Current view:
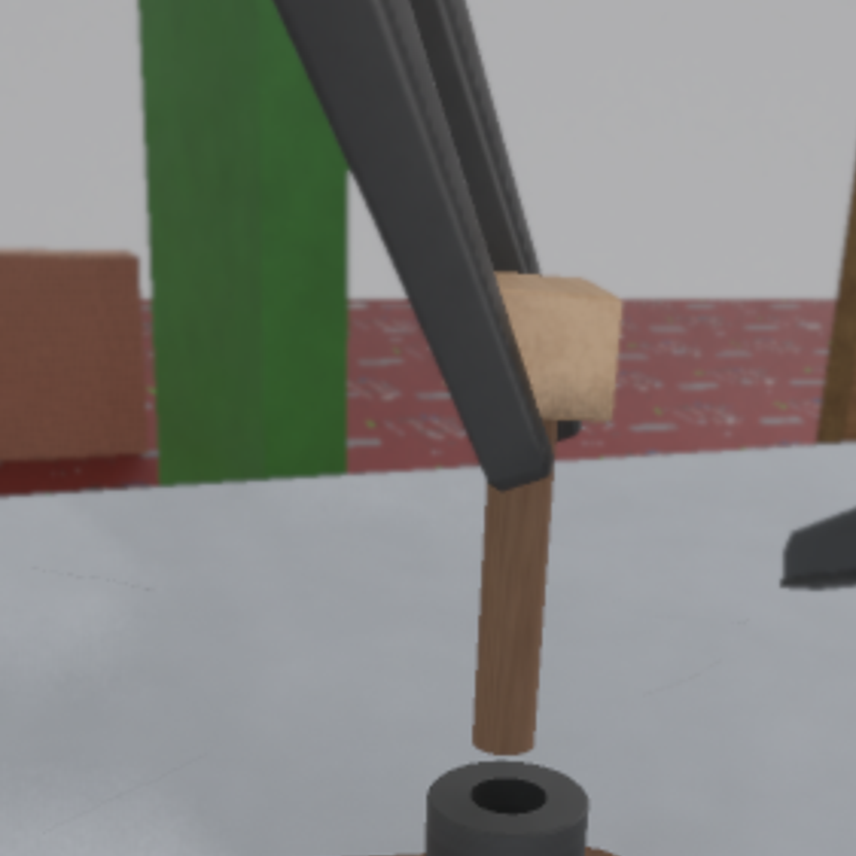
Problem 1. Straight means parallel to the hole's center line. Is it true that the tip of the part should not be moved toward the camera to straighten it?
Yes
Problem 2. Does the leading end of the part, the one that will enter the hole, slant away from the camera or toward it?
toward
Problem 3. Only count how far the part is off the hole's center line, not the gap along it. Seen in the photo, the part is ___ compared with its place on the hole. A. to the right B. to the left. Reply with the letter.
B
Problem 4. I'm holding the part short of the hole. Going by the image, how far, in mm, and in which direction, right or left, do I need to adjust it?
1 mm, right
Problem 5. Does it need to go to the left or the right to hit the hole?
right
